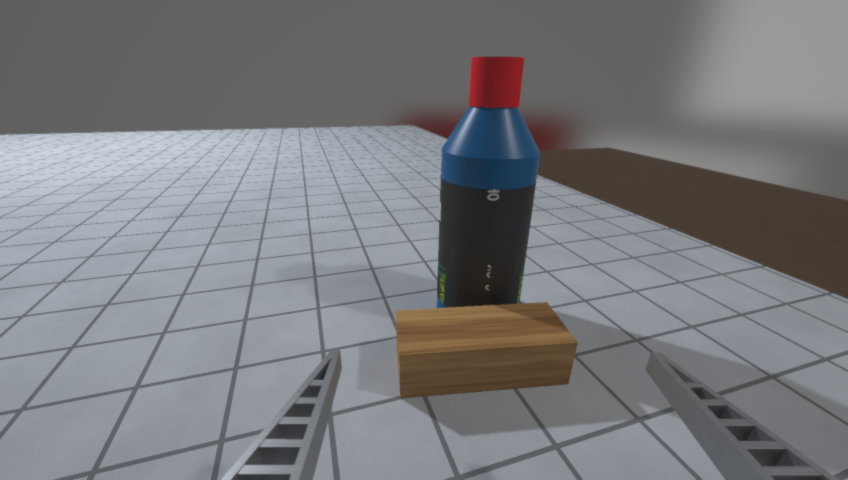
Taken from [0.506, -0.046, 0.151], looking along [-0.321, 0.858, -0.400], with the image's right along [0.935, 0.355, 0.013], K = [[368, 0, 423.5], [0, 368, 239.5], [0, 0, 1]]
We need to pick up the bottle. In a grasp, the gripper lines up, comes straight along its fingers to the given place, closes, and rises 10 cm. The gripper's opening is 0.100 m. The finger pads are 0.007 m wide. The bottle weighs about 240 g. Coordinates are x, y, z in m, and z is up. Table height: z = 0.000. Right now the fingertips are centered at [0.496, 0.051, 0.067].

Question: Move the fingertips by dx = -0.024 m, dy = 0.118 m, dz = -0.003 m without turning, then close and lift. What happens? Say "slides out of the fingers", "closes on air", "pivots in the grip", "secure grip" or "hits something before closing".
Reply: secure grip

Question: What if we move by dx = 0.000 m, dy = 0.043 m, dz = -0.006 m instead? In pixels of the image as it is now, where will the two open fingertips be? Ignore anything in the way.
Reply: [396, 304] and [628, 306]
